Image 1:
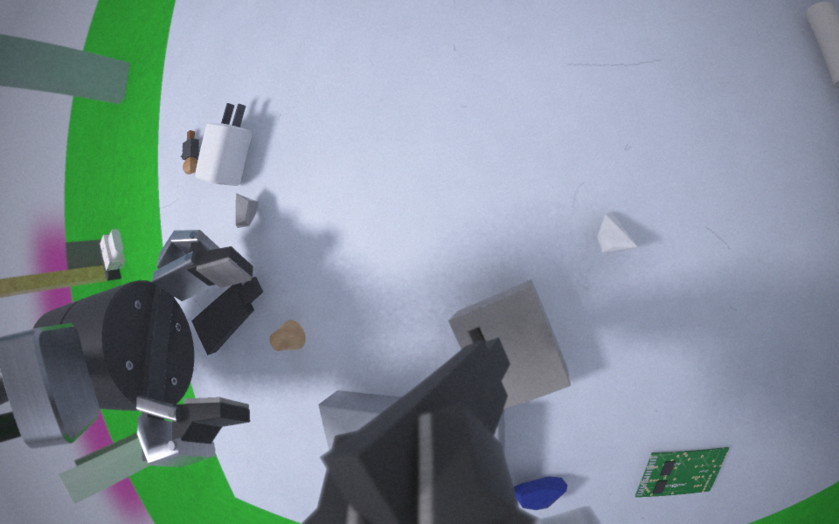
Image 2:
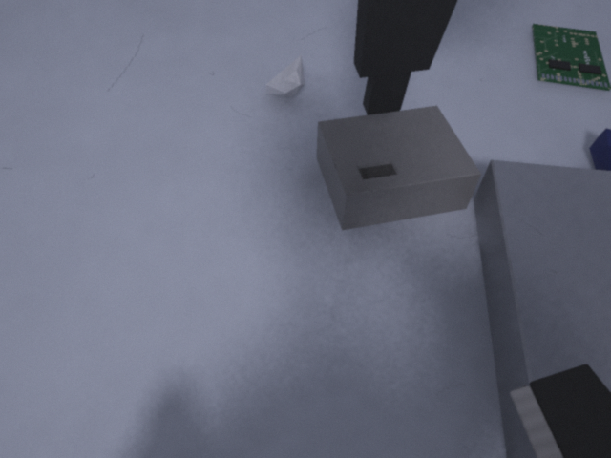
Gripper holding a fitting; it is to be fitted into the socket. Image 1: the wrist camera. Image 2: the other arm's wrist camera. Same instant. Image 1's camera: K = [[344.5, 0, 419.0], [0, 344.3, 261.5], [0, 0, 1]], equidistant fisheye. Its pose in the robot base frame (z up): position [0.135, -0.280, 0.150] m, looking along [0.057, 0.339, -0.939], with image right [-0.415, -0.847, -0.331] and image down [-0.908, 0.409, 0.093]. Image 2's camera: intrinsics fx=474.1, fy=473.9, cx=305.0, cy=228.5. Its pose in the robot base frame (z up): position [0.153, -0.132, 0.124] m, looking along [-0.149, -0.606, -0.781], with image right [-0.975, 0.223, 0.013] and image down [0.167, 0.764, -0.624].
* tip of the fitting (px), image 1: (499, 352)
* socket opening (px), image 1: (479, 342)
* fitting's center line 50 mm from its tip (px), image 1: (450, 426)
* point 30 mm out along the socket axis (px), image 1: (464, 368)
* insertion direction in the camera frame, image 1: [0.33, -0.09, 0.94]
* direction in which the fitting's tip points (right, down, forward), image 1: [0.44, -0.14, 0.89]
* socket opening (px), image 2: (377, 170)
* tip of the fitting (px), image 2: (381, 108)
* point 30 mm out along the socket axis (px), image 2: (391, 95)
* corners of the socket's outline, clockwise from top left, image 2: (358, 167), (391, 162), (397, 173), (363, 178)
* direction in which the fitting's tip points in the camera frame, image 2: [-0.04, 0.52, 0.85]
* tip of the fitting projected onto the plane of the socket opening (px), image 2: (374, 148)
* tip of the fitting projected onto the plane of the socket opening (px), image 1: (503, 338)
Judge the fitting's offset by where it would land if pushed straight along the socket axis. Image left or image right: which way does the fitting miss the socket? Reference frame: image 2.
Image left
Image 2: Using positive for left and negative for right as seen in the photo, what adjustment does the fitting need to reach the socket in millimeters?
-2.4 mm
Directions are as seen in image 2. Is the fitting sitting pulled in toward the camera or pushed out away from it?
Pushed out away from the camera, 10.5 mm.
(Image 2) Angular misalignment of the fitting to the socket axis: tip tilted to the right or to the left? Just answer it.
left
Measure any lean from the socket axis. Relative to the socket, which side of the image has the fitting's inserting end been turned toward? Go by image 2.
Left
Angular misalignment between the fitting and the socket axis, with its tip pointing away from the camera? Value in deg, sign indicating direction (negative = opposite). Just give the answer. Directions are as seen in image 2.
+7
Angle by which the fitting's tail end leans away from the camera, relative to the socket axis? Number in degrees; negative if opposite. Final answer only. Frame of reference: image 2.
-7
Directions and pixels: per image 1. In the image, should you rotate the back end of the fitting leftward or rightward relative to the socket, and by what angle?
Rightward, 5°
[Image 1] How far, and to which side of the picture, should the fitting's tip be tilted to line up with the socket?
5° to the left
